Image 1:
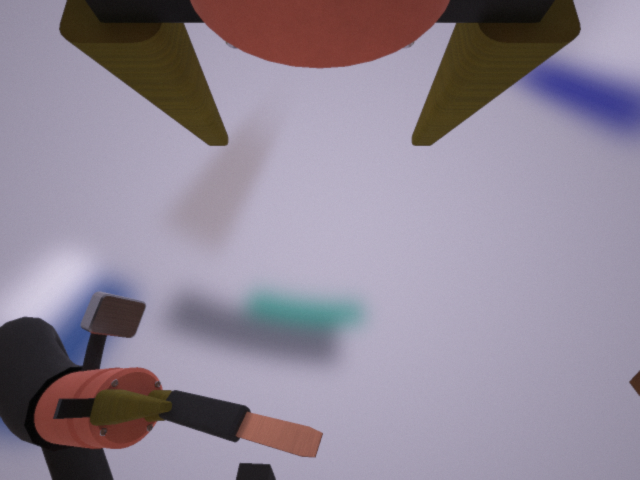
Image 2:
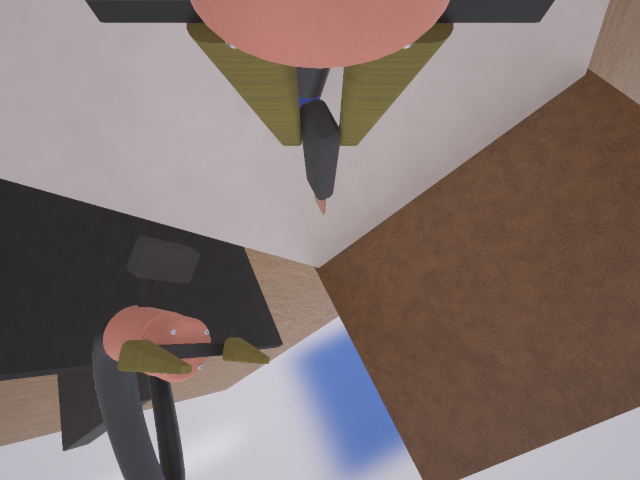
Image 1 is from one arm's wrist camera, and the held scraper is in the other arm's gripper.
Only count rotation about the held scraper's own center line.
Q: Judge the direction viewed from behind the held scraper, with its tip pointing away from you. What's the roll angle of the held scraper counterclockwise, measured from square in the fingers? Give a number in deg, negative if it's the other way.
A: +27
